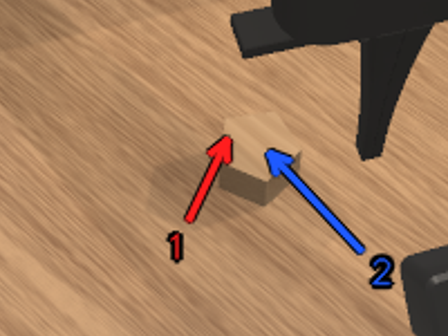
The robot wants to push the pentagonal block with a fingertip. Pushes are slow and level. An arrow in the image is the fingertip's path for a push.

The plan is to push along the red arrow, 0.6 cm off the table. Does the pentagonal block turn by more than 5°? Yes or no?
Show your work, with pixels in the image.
The push goes from (189, 219) to (226, 140).
In the image, it goes mostly up.
The center of mass is at (256, 157). Projected to the push's height, it's at (256, 163).
The push's line passes left of the center of mass.
Pushing up, left of the center of mass, turns it clockwise.
Answer: Yes
